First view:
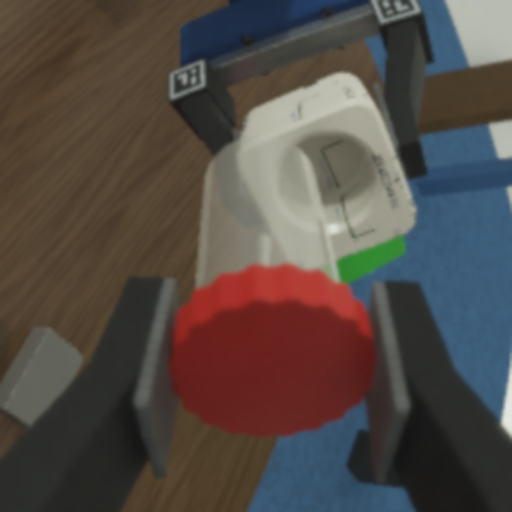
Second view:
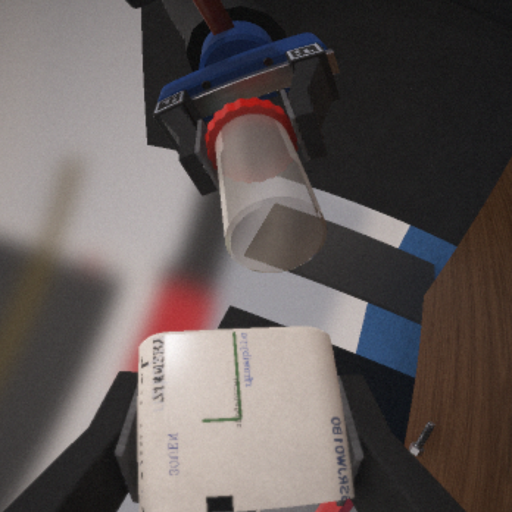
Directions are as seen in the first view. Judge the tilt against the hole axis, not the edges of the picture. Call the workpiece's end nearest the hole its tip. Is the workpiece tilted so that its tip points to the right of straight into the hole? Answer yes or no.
no
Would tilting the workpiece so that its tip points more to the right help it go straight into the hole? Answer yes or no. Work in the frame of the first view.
yes
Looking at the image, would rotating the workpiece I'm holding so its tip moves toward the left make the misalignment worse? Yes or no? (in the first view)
Yes
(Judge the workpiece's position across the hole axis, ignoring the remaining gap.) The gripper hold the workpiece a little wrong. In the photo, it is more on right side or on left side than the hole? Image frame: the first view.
Left side
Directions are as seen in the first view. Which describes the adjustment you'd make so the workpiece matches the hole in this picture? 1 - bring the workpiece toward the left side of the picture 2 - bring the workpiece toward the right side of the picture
2
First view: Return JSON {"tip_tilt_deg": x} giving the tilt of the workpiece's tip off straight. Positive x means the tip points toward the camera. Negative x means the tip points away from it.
{"tip_tilt_deg": 7}
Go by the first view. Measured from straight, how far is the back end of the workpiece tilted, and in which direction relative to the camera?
7°, away from the camera
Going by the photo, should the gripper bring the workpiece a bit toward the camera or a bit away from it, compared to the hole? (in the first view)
A bit away from the camera, 12.8 mm.
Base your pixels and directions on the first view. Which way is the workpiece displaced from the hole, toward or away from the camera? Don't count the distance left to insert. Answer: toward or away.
toward
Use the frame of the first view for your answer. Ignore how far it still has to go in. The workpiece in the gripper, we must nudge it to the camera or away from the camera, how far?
Away from the camera, 12.8 mm.
